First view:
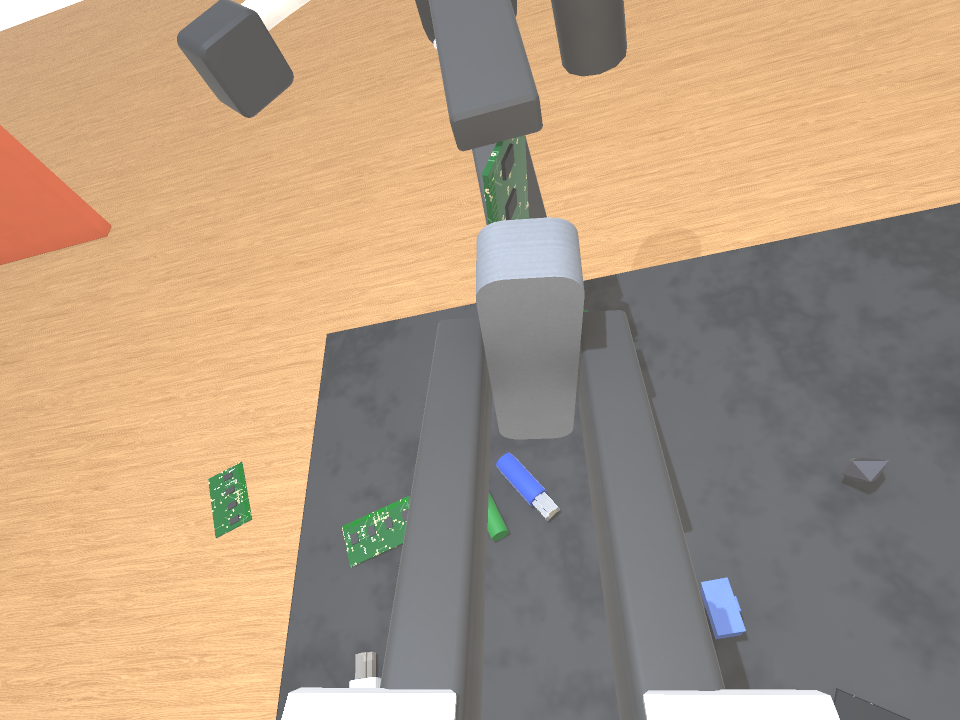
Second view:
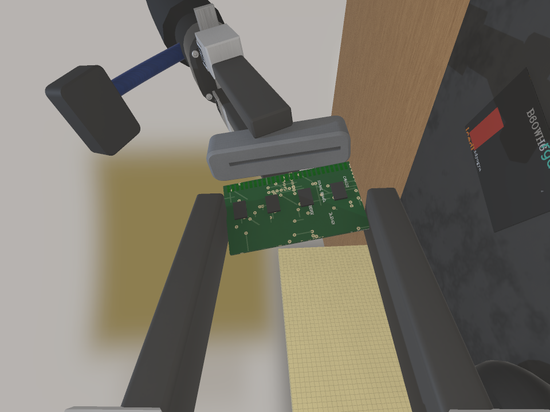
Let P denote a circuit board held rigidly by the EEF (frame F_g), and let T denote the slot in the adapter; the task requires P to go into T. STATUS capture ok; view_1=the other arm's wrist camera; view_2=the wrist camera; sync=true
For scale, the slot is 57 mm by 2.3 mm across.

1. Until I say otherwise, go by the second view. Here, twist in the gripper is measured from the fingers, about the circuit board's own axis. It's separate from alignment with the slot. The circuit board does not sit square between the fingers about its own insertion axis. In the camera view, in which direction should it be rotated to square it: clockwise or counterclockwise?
Clockwise

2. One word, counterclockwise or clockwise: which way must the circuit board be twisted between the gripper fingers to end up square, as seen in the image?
clockwise

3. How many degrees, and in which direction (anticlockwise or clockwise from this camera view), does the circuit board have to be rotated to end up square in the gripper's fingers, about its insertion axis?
3°, clockwise

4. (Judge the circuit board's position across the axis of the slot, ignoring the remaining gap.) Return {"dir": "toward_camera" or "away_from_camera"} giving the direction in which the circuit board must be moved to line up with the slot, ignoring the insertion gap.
{"dir": "away_from_camera"}

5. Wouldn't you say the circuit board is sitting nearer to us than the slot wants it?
Yes

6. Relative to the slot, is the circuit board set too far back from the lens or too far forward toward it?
Too far forward toward the lens, 8 mm.

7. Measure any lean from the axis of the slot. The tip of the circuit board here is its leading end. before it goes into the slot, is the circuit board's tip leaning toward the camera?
yes

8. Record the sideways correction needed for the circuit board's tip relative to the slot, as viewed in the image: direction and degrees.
Right, 6°
